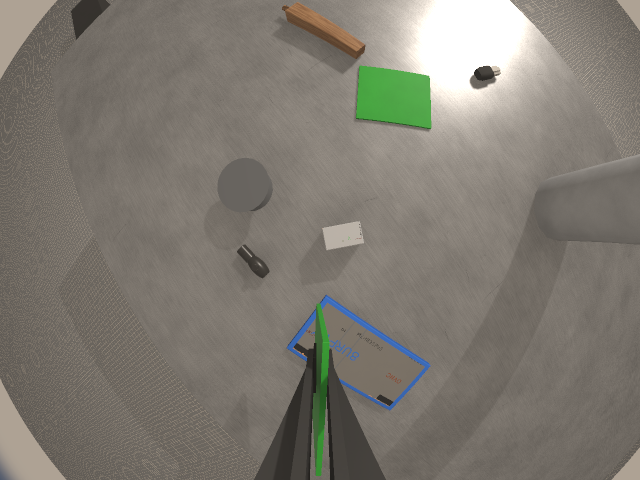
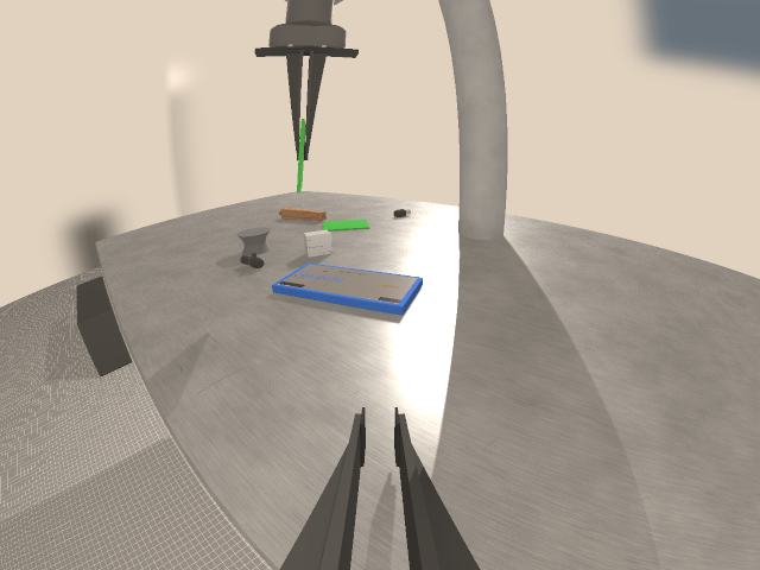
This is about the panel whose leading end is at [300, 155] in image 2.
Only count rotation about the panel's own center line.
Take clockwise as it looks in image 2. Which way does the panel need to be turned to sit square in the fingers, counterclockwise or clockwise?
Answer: counterclockwise

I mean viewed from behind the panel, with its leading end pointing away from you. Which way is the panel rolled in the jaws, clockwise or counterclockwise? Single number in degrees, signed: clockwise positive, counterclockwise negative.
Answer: -2.9
